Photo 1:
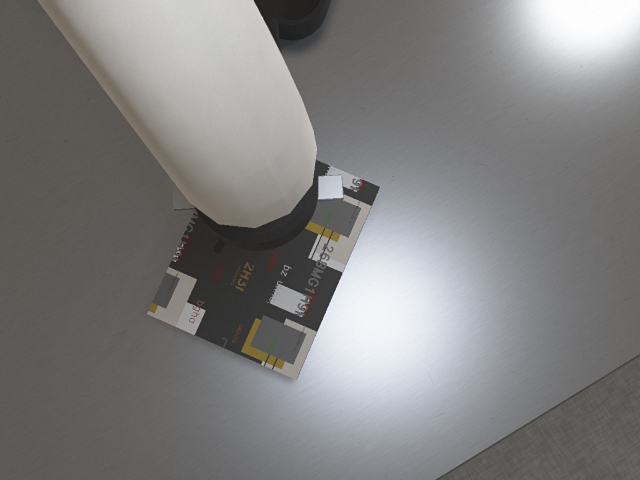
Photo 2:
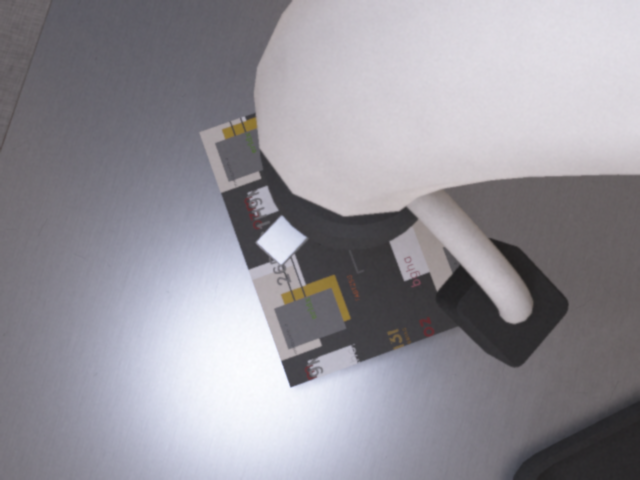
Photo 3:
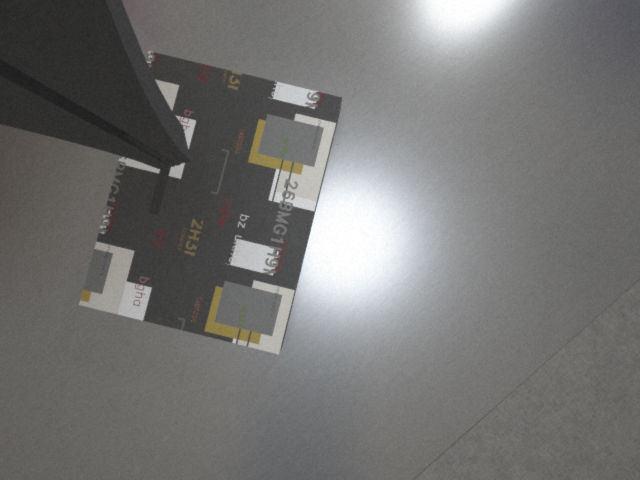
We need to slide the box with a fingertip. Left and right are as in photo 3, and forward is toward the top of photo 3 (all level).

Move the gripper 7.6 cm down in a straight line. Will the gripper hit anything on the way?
No
